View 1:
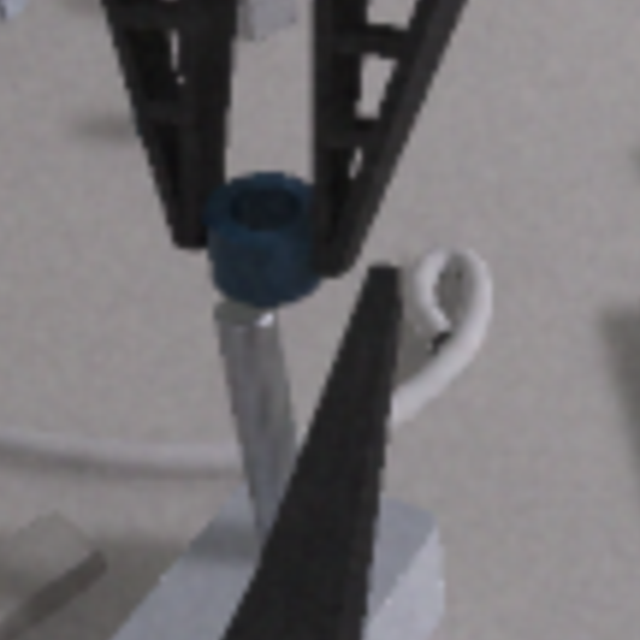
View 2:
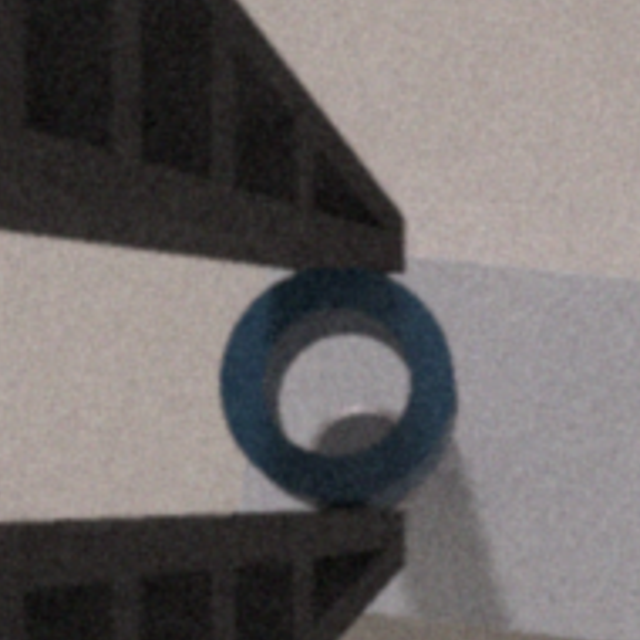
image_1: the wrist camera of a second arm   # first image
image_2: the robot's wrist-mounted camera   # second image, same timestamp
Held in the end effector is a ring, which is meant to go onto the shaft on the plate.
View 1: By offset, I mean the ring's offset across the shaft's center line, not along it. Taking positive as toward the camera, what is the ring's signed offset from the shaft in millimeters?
+1.9 mm
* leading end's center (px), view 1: [268, 270]
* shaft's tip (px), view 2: [364, 465]
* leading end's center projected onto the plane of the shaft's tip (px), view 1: [274, 310]
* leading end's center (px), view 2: [347, 403]
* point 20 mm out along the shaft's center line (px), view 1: [224, 186]
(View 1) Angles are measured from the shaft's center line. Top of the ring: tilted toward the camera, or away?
Toward
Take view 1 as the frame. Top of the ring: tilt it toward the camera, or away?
Away
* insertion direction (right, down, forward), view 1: [0.03, 0.86, 0.51]
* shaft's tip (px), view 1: [244, 307]
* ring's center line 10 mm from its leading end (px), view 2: [337, 383]
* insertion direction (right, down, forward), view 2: [0.12, 0.00, 0.99]
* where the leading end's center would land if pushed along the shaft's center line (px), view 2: [357, 405]
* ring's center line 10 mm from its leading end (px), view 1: [265, 212]
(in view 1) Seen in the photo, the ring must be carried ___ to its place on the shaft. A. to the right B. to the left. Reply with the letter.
B
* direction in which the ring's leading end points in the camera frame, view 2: [0.08, 0.11, 0.99]
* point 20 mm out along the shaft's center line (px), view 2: [333, 466]
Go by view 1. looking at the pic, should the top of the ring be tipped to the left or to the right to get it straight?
left
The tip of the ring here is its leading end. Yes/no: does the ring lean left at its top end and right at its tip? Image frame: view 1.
no
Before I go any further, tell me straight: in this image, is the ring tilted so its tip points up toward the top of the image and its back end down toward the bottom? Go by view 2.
No
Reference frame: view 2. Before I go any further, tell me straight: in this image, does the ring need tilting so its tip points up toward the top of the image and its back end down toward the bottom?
Yes
